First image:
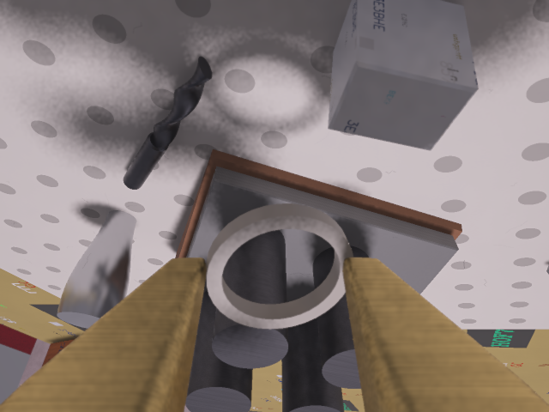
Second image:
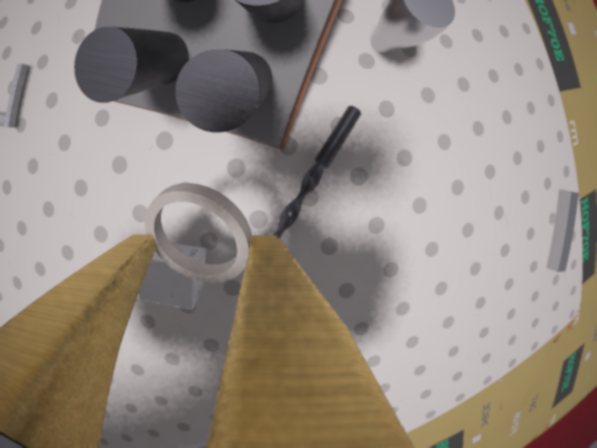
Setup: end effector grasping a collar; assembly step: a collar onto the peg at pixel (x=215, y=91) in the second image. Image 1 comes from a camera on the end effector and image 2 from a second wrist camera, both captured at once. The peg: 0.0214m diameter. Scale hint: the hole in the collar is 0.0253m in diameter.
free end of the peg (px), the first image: [250, 347]
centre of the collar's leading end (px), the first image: [278, 262]
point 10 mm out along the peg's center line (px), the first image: [248, 380]
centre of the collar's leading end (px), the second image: [200, 231]
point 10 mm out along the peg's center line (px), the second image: [204, 97]
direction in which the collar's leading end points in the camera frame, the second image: [0.15, -0.57, 0.81]
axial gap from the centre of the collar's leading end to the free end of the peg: 4.0 mm
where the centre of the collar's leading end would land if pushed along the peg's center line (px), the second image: [203, 224]
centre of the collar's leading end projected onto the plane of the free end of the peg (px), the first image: [278, 250]
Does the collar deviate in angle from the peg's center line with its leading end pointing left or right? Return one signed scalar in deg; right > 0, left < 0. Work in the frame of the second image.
8
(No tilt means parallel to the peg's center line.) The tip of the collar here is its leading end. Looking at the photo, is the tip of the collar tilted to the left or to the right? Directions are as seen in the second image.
To the right.
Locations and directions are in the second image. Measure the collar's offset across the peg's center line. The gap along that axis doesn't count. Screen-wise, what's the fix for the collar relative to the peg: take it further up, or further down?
Take it further up on the screen.
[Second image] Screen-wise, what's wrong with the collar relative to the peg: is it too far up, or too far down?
It's too far down on the screen.
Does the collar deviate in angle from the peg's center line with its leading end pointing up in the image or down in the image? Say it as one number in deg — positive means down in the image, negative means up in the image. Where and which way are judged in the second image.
-5
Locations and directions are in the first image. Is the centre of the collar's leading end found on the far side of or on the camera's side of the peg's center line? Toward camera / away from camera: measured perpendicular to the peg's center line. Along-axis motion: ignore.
camera's side
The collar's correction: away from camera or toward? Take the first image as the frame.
Away from the camera.
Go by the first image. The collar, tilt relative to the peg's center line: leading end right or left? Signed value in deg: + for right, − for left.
-8
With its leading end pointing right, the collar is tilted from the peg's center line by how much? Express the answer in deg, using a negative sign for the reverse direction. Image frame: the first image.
-8
